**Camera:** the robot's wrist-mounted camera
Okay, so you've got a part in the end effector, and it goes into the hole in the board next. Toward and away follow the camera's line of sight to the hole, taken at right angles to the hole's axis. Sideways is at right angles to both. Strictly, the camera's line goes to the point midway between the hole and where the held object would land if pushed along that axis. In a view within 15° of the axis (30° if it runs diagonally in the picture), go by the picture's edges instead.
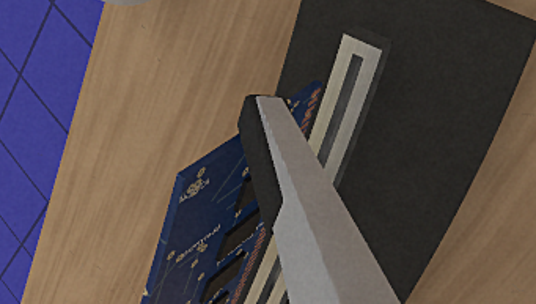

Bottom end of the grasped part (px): (265, 226)
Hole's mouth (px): (305, 200)
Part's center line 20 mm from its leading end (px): (211, 272)
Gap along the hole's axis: 15 mm
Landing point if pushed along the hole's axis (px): (297, 196)
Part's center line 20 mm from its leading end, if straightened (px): (213, 272)
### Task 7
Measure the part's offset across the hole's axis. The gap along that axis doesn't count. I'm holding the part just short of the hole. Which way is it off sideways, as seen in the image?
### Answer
Left.
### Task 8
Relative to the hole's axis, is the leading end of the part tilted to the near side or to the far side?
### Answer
Near side
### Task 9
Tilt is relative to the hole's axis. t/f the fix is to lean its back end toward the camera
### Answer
true
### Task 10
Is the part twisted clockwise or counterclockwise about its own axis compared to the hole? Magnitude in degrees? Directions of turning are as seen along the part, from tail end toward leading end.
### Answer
Clockwise, 1 deg
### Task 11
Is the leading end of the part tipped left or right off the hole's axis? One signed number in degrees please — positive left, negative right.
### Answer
-1
